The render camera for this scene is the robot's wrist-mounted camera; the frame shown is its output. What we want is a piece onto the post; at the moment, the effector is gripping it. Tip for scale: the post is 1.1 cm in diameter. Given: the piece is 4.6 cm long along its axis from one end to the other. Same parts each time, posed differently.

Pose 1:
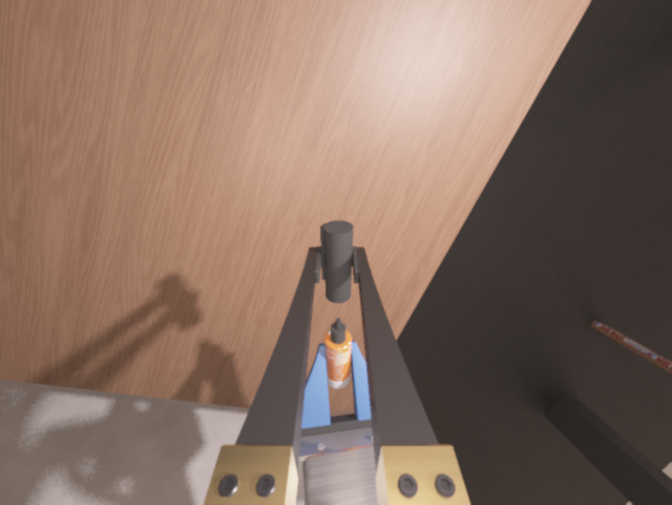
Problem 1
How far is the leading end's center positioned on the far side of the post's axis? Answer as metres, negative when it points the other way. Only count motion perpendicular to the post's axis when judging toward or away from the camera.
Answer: 0.0000
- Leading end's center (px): (338, 295)
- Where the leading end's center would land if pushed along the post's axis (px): (338, 319)

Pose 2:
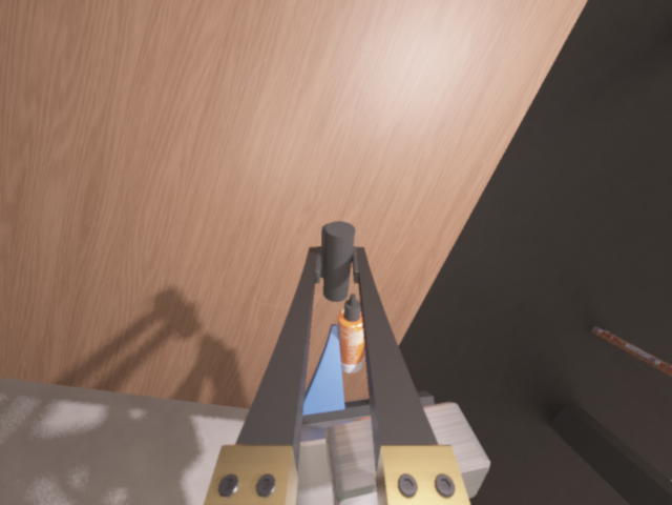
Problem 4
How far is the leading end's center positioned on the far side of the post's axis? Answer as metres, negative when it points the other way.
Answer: +0.0001
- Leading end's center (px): (335, 293)
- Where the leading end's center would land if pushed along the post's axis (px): (335, 294)

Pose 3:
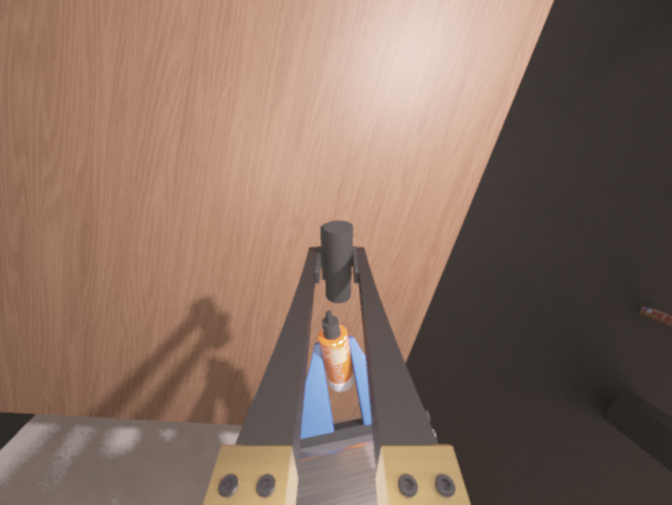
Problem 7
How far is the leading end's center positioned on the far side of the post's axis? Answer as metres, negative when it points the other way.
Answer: +0.0083
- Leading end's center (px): (338, 295)
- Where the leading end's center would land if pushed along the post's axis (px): (339, 301)
